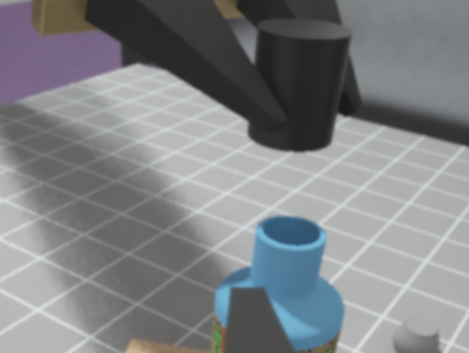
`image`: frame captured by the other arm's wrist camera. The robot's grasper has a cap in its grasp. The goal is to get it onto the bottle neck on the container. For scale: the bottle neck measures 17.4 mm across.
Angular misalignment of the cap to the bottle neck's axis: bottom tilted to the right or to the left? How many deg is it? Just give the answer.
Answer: 0°
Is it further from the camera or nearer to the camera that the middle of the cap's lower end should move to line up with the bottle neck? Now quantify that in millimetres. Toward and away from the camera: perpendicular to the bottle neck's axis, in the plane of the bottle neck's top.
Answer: 19 mm nearer
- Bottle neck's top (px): [291, 231]
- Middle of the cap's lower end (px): [289, 136]
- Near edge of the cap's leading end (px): [286, 152]
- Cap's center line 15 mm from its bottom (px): [298, 74]
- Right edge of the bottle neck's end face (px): [327, 236]
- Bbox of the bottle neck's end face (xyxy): [256, 214, 327, 249]
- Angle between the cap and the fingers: 64°
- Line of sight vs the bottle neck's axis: 62°
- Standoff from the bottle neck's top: 16 mm
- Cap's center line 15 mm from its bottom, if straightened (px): [298, 74]
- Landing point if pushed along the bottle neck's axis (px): [280, 195]
